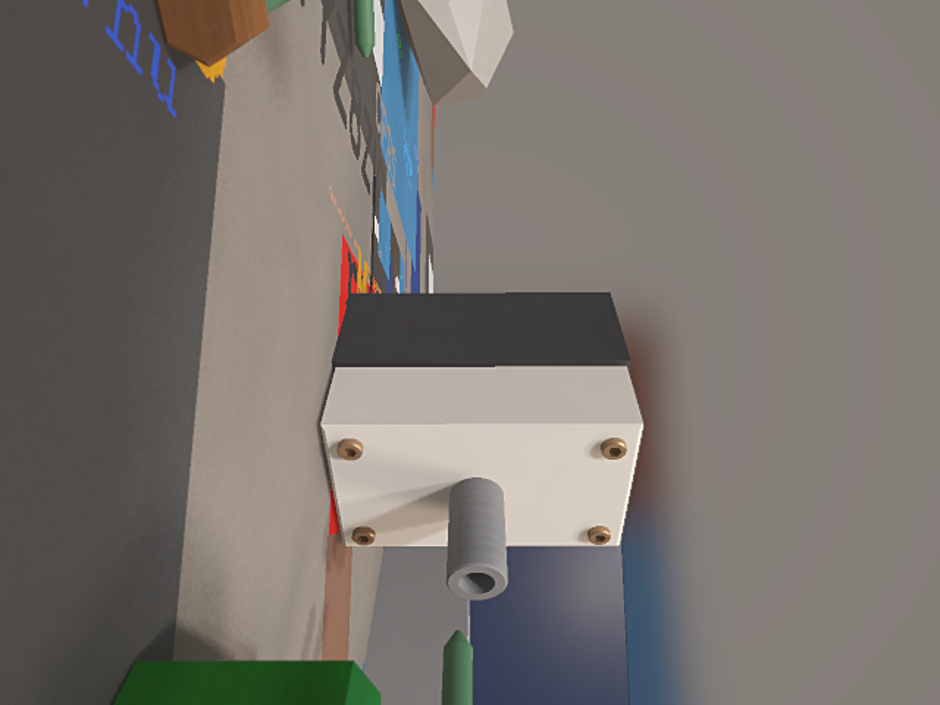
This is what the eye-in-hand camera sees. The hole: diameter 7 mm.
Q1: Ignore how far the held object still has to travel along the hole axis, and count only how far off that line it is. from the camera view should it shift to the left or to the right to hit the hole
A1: to the right
